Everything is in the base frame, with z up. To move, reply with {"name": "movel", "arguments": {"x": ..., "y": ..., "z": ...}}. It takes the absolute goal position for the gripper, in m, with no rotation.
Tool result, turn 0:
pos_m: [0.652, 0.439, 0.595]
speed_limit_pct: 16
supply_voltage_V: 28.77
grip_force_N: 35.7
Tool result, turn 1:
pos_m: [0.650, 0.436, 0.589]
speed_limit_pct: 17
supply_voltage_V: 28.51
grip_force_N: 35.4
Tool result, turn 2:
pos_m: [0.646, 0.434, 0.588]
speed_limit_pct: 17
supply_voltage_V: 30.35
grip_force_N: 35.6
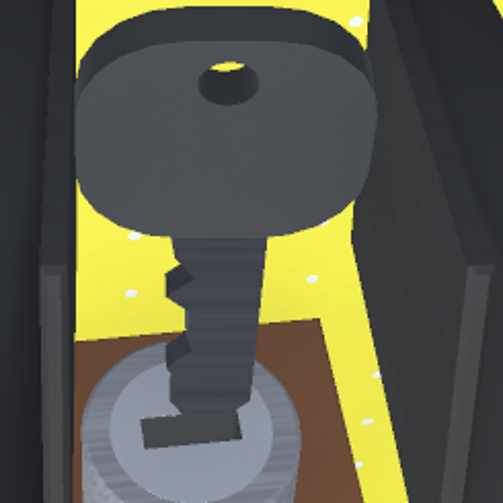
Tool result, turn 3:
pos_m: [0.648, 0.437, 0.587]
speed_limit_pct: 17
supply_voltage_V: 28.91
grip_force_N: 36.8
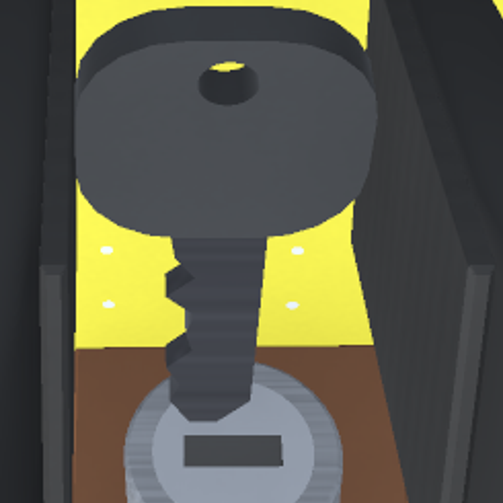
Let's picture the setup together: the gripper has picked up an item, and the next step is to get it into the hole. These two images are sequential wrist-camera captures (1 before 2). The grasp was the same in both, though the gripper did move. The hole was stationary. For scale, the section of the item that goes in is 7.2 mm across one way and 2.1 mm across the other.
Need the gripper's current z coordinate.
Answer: 0.587 m
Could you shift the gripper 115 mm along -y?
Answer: {"name": "movel", "arguments": {"x": 0.648, "y": 0.322, "z": 0.587}}
